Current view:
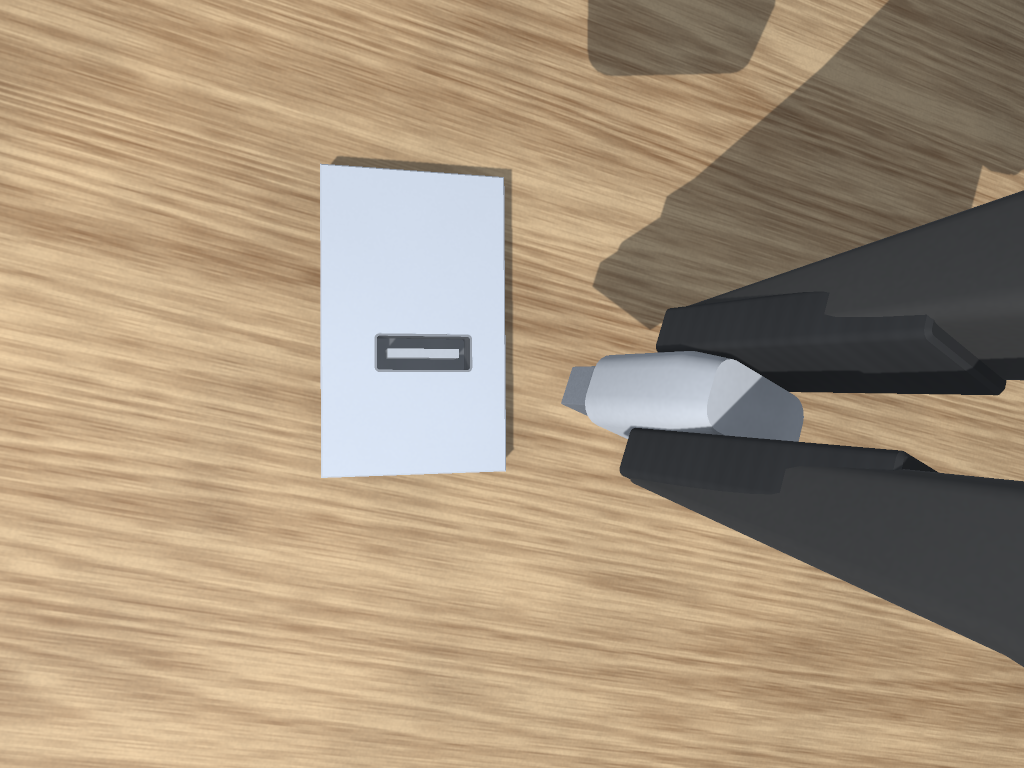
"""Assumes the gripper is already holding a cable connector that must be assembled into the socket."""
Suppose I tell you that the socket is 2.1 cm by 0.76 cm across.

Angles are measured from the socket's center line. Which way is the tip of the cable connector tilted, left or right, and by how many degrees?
Left, 17 degrees
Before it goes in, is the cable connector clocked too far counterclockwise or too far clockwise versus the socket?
clockwise
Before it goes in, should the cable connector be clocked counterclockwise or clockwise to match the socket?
counterclockwise
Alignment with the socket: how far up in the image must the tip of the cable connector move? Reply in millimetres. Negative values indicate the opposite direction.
11
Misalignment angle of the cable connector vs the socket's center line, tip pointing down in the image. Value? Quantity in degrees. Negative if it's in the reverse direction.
-1
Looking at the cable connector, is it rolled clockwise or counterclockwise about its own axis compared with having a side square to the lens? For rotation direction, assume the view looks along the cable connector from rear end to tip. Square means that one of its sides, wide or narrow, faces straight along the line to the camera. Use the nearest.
clockwise
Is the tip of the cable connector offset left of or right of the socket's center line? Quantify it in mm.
right, 28 mm
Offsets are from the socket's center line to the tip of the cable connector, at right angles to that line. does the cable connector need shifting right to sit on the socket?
no
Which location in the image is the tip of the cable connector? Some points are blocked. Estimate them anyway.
(609,405)
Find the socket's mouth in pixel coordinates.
(424,353)
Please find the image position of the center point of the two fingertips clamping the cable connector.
(681,408)
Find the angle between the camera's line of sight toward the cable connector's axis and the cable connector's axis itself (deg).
40 deg
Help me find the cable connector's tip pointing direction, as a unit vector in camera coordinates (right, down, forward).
[-0.52, 0.00, 0.85]
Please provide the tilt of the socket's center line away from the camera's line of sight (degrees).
8 deg
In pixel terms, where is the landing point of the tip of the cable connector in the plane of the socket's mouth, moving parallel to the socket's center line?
(541,402)
